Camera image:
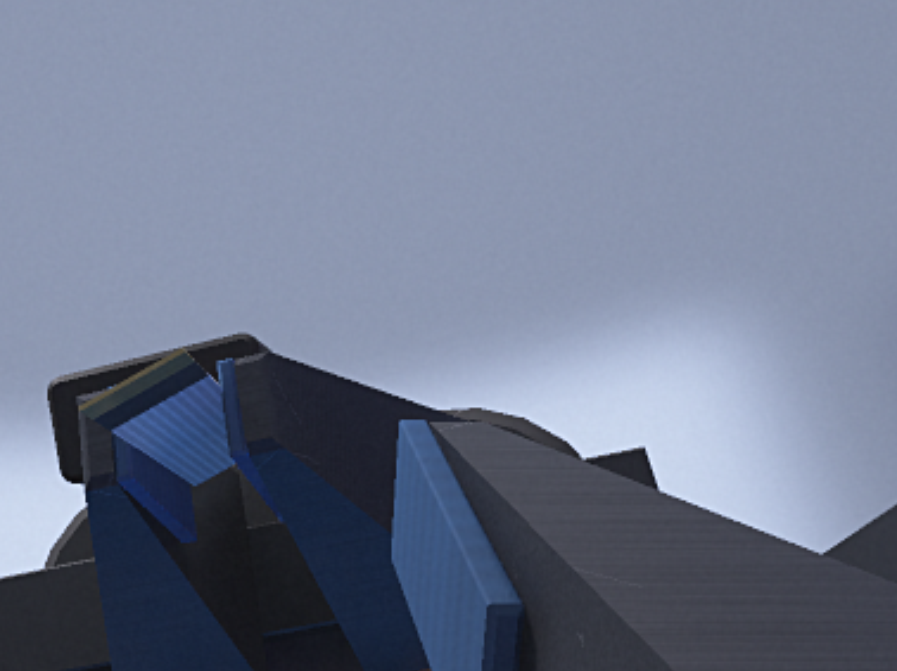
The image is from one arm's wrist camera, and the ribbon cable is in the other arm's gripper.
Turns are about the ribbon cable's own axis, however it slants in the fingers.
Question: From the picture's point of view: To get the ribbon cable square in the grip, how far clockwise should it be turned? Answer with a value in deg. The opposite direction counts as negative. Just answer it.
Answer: 17
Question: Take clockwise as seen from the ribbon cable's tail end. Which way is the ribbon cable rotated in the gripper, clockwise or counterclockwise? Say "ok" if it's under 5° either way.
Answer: Clockwise
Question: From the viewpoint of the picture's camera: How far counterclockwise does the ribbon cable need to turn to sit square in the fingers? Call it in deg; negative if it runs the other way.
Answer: -17
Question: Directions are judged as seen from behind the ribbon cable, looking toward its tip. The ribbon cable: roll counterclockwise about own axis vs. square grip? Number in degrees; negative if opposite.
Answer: -17
